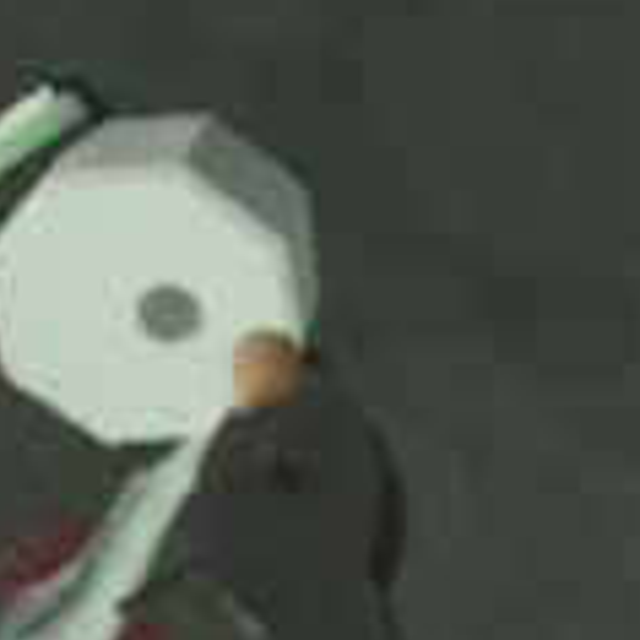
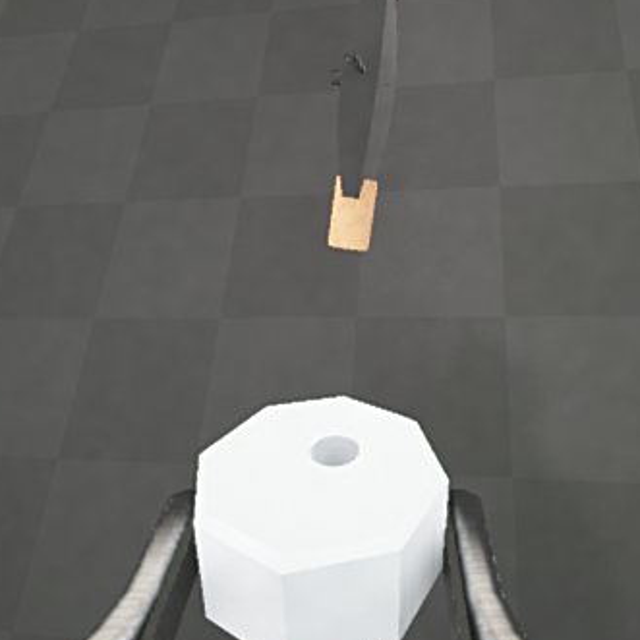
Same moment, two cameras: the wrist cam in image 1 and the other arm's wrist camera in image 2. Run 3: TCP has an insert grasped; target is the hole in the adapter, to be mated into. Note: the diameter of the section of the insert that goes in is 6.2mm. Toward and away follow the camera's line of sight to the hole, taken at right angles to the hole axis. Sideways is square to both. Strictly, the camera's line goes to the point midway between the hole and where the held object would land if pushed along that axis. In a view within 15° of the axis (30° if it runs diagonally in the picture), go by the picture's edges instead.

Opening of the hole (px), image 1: (169, 314)
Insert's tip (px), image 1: (264, 357)
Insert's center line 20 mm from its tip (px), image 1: (292, 476)
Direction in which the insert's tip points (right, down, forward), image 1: [-0.30, -0.35, 0.89]
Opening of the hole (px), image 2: (334, 449)
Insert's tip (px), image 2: (347, 247)
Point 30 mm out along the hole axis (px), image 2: (329, 243)
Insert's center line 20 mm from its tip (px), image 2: (366, 115)
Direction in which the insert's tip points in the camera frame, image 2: [-0.14, 0.98, 0.11]
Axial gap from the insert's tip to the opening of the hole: 0.025 m
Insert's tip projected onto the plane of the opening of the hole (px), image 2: (349, 386)
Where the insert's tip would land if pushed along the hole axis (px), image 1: (301, 241)

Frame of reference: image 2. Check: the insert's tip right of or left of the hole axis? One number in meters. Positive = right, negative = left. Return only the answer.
0.002

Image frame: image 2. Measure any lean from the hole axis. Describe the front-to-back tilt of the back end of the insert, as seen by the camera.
Leaning away from the camera

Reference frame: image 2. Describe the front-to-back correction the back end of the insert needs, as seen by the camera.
Leaning toward the camera

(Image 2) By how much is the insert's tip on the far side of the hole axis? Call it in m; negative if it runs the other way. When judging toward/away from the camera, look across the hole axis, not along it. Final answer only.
0.017

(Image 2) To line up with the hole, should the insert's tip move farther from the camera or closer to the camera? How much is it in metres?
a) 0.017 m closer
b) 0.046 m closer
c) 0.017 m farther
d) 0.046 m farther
a

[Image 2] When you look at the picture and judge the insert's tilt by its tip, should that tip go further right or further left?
The tip should go further right.

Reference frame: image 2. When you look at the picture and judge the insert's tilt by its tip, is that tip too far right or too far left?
The tip is too far left.
